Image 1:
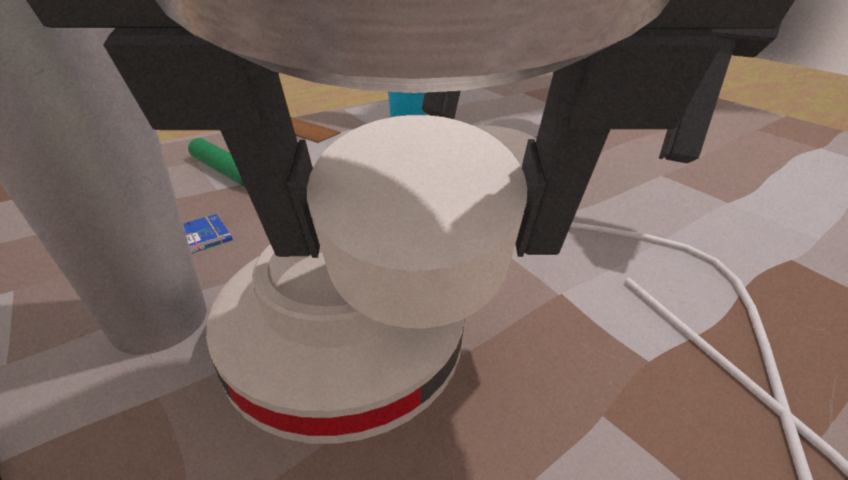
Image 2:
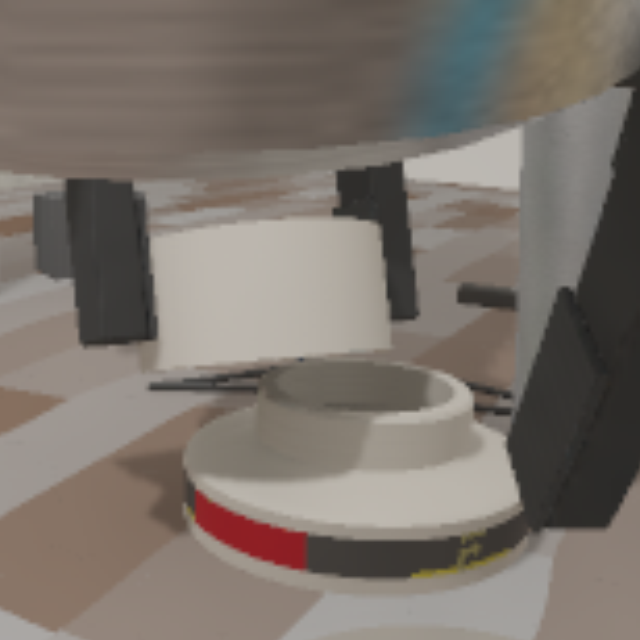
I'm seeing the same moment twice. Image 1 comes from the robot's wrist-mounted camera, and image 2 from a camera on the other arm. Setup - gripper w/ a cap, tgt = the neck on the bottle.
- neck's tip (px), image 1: (336, 260)
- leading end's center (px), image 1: (418, 246)
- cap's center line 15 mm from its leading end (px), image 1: (417, 212)
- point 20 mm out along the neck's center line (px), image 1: (330, 205)
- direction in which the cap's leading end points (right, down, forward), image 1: [-0.01, 0.62, 0.78]
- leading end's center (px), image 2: (266, 360)
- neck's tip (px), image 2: (366, 384)
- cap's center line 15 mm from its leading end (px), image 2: (259, 292)
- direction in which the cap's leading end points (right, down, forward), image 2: [0.10, 0.98, 0.14]
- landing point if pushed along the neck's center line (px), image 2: (265, 394)
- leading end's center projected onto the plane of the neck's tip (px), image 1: (417, 266)
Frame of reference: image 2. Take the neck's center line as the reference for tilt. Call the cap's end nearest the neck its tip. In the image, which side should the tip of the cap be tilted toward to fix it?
Left
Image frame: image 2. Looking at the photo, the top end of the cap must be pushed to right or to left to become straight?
right
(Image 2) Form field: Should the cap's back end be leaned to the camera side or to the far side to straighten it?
The back end should be leaned 14° to the camera side.
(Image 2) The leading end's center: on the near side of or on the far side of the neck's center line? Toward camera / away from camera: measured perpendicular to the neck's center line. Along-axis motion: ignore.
near side
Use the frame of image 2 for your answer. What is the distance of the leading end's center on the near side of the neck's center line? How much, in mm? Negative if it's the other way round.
12.0
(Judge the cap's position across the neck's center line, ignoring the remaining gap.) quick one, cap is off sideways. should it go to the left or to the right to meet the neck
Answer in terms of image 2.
to the right
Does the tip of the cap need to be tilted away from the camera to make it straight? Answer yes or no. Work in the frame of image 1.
no
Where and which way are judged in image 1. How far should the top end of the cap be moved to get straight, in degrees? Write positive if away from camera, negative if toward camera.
+16°
